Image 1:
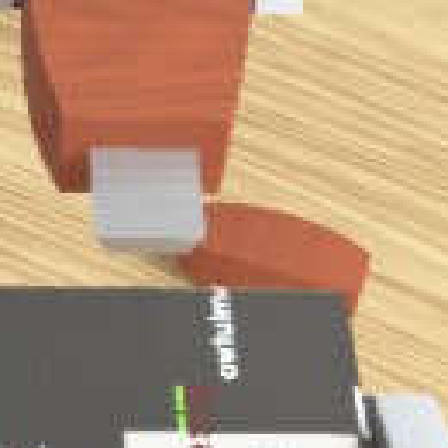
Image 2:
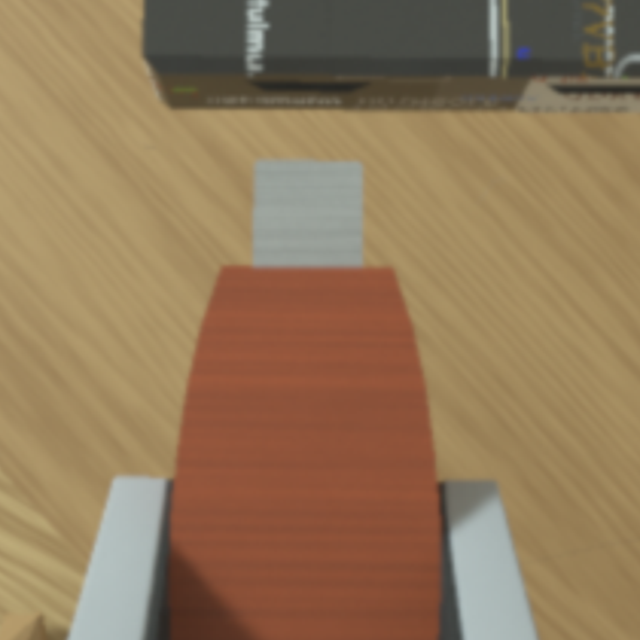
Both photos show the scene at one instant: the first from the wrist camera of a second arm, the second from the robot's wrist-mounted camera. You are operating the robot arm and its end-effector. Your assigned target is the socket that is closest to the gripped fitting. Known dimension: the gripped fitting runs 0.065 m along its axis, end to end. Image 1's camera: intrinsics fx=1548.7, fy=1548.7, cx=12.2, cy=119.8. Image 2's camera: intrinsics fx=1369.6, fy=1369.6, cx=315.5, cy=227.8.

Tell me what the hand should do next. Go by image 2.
It's lined up and straight, so push it straight in.
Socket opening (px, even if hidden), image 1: (153, 313)
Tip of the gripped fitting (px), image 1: (148, 245)
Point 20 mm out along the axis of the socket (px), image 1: (142, 155)
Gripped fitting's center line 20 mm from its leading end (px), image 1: (138, 98)
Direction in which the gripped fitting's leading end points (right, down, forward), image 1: [0.00, 0.73, -0.69]
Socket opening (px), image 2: (308, 86)
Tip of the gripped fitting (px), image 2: (308, 163)
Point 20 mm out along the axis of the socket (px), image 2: (307, 277)
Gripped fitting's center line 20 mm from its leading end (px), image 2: (306, 357)
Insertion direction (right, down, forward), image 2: [0.01, -0.98, 0.19]
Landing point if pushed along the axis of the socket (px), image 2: (308, 86)
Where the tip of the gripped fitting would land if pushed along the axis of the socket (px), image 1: (153, 313)
